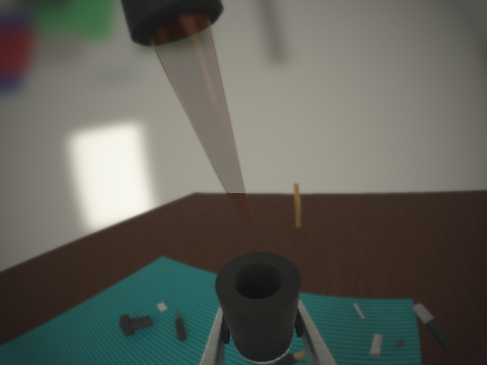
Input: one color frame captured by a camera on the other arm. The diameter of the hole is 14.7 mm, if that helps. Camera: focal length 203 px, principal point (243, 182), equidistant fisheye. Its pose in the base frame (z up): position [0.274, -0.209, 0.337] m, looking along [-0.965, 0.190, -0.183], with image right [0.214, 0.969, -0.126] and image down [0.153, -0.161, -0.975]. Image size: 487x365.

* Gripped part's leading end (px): (246, 219)
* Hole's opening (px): (257, 279)
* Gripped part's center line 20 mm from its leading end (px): (215, 134)
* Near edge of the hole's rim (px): (259, 299)
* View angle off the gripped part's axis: 54 degrees
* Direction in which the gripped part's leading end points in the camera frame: [0.29, 0.85, 0.44]
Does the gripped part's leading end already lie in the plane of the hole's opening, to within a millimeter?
No
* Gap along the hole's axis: 23.9 mm
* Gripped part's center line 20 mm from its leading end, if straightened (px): (236, 128)
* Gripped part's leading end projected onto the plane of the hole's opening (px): (253, 286)
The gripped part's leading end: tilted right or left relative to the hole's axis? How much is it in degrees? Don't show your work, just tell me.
11 degrees right
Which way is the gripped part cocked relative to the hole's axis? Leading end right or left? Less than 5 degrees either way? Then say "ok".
Right
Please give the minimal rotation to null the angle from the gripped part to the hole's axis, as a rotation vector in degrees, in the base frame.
[-12, -3, 2]
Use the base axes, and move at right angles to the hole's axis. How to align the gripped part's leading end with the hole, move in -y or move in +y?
+y
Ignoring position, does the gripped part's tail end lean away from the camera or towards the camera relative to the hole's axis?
Towards
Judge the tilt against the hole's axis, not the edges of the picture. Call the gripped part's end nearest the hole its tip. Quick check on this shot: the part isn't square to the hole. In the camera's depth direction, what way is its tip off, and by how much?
Away from the camera, 5°
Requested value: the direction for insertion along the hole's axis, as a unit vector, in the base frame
[-0.19, 0.02, -0.98]
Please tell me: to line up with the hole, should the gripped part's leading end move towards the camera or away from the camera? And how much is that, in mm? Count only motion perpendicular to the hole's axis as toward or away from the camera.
2.4 mm away
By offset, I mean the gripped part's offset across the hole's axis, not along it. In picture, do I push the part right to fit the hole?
Yes
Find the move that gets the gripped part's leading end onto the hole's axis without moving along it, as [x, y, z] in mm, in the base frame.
[-2.1, 1.8, 0.4]
